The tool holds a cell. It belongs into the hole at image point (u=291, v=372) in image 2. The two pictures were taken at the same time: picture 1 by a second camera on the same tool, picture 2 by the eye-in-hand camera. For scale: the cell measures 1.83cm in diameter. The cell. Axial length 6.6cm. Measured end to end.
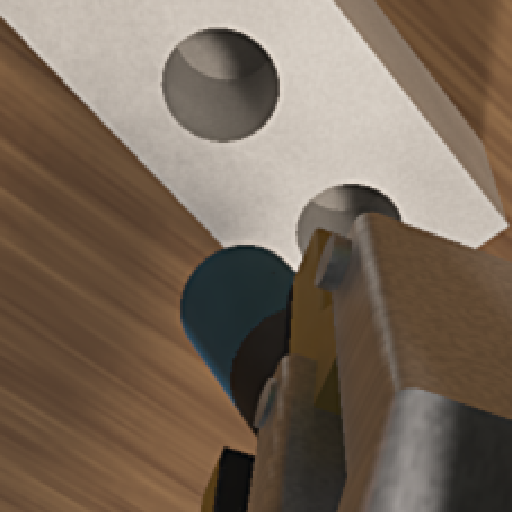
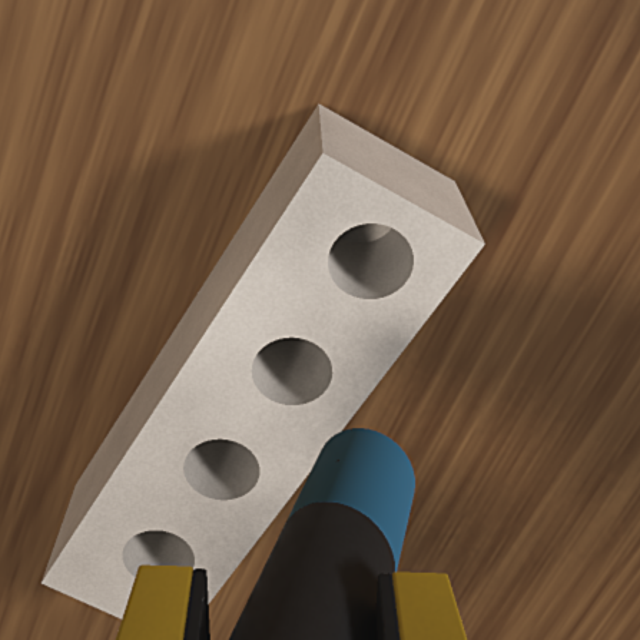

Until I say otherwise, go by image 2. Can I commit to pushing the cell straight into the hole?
Not yet. Swing the cell's rear end 14.5° right and 15.4° farther from the camera, pivoting on its tip. Move the cell 14.3 mm left and 8.0 mm farther from the camera. Then guide it straight in.
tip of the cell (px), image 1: (239, 303)
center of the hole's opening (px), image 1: (221, 86)
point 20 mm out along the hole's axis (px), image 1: (216, 138)
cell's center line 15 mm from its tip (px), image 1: (272, 342)
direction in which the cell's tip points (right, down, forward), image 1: [-0.36, -0.45, 0.82]
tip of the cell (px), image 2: (365, 475)
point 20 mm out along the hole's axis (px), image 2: (291, 430)
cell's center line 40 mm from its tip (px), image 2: (312, 625)
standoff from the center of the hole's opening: 41.6 mm
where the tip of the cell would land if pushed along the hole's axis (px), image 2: (350, 341)
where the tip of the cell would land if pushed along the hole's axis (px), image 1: (244, 176)
